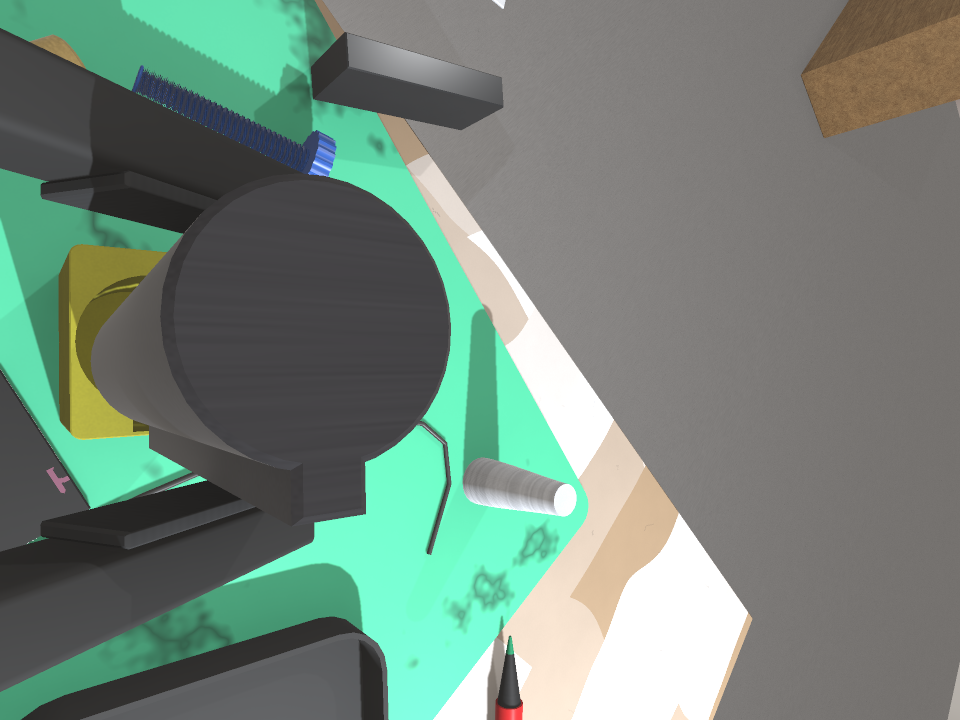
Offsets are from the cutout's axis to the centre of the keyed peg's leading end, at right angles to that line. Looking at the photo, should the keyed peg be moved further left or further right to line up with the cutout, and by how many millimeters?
Further left, 2 mm
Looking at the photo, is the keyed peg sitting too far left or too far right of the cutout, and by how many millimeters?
Too far right, 2 mm
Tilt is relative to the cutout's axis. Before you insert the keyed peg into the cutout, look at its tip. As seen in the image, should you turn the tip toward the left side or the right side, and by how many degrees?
The left side, 1.9 degrees
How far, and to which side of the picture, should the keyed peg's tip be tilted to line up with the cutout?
1.9° to the left
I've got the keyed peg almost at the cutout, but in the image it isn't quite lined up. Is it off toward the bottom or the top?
bottom
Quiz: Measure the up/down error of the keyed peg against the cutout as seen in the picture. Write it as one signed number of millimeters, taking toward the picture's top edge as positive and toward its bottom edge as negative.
-6 mm
